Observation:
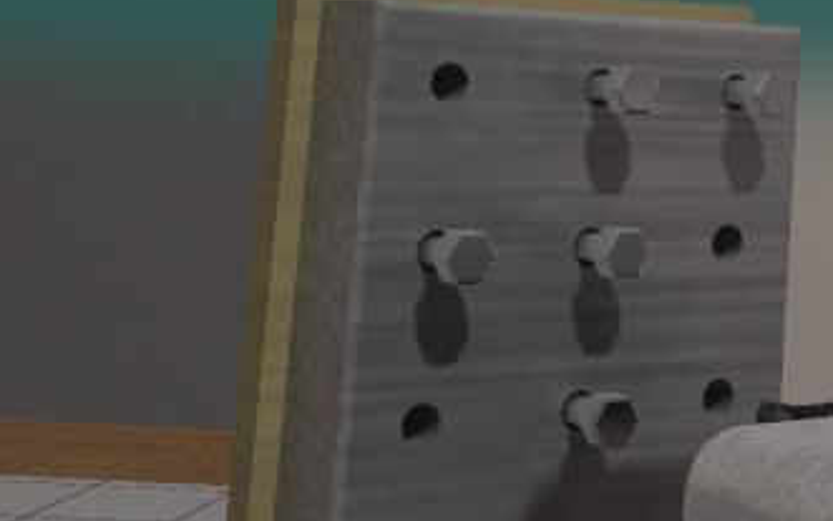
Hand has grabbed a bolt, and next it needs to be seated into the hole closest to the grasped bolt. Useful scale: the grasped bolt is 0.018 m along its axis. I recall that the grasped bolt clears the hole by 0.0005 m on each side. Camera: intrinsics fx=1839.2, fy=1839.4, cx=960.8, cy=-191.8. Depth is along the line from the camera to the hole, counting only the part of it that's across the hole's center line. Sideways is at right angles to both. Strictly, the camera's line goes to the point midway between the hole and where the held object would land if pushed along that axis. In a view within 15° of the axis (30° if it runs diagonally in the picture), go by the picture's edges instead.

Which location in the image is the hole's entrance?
(718, 397)
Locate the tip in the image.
(766, 413)
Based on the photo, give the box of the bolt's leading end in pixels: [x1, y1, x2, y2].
[754, 398, 778, 428]
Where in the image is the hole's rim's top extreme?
(723, 379)
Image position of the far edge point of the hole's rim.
(732, 401)
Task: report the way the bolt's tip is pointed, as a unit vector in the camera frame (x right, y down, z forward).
[-0.65, 0.09, 0.75]
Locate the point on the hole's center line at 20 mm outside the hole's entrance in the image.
(829, 428)
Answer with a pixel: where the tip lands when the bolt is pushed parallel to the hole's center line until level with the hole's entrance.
(719, 400)
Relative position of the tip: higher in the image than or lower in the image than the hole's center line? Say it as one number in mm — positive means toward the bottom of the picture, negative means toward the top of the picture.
0
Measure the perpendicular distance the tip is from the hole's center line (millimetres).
0 mm
